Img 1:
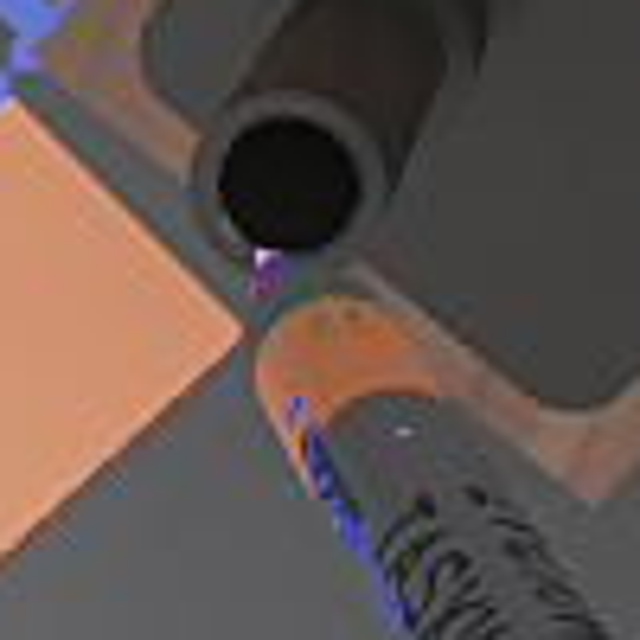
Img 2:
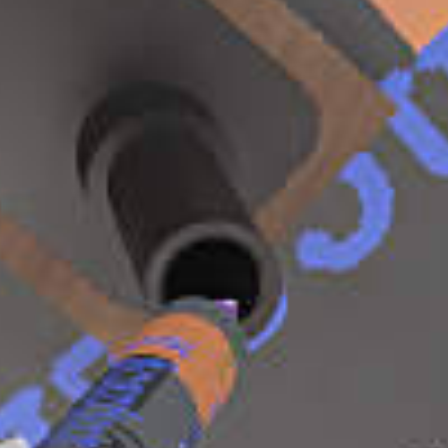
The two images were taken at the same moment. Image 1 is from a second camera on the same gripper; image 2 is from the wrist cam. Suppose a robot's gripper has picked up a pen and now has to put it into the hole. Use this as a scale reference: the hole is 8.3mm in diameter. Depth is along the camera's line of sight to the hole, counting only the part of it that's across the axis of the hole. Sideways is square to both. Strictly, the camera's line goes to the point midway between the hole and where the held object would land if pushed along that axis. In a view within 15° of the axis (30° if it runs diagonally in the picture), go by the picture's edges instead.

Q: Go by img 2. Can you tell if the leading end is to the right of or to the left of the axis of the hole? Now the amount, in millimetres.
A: right, 0.6 mm

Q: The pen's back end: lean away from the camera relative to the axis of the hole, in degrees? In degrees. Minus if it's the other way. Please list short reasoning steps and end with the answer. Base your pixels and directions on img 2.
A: Leading end at (230, 304)
30 mm back along its center line: (150, 405)
If it were straight, that would be at (293, 430)
The difference has a component of 75.3 px nearer to the camera
At about 13.76 px/mm, that's 75.3 / 13.76 = 5.5 mm
Its back end leans asin(5.5 / 30) = 11° that way, so its leading end points further from the camera
=> -11

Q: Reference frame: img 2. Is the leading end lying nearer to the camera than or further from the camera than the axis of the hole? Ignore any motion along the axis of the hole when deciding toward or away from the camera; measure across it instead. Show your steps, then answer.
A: Img 2: leading end at (230, 304), hole at (213, 287)
Img 1: leading end at (263, 256), hole at (287, 189)
Let g be the gap along the axis, d the offset away from img 2's camera, and s the offset to the right in img 2
s ≈ 0.6 mm
In img 2 it looks 1.8 mm out along the axis: 0.31 g + 0.95 d - 0.01 s = 1.8
In img 1 it looks 3.9 mm out along the axis: 0.29 g - 0.52 d + 0.8 s = 3.9
Solving: g = 9.6 mm, d = -1.2 mm
=> nearer

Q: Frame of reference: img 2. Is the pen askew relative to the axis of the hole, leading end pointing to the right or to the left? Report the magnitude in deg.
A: right, 15°
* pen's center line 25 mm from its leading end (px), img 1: (355, 407)
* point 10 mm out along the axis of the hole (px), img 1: (262, 234)
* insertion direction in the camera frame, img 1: [-0.01, -0.25, 0.97]
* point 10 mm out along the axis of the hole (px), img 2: (230, 322)
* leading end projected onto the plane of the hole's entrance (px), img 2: (214, 272)
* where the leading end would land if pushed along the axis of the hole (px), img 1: (287, 212)

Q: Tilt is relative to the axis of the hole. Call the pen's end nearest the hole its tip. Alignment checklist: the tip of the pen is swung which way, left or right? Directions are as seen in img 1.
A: left
